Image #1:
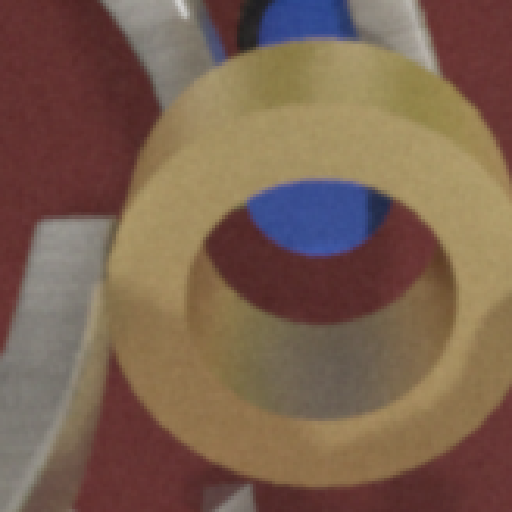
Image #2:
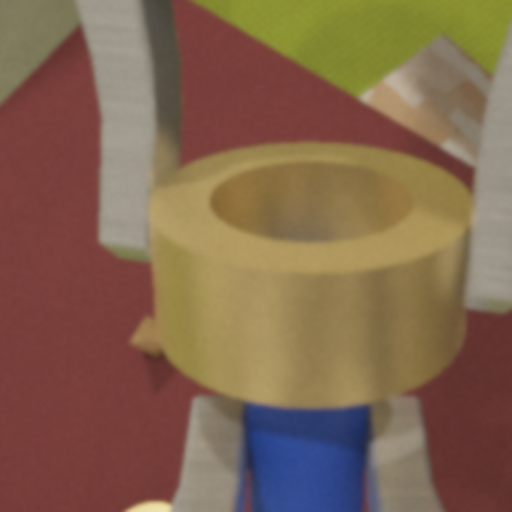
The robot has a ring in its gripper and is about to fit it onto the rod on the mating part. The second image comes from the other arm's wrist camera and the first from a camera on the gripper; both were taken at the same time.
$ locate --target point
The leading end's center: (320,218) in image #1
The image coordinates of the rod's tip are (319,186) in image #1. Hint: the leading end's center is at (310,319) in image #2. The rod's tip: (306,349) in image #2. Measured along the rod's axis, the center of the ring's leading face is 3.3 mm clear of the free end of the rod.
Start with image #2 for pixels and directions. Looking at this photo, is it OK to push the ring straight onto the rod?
Yes. It's lined up and straight, so slide it straight on.
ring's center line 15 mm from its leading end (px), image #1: (321,290)
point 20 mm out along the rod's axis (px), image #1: (321,280)
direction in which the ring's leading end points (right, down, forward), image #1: [-0.01, -0.29, 0.96]
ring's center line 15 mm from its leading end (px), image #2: (311,215)
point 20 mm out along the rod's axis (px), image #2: (306,209)
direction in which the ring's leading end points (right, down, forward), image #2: [0.00, 0.91, 0.41]
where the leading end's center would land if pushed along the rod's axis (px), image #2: (310,341)
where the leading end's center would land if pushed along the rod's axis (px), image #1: (320,204)
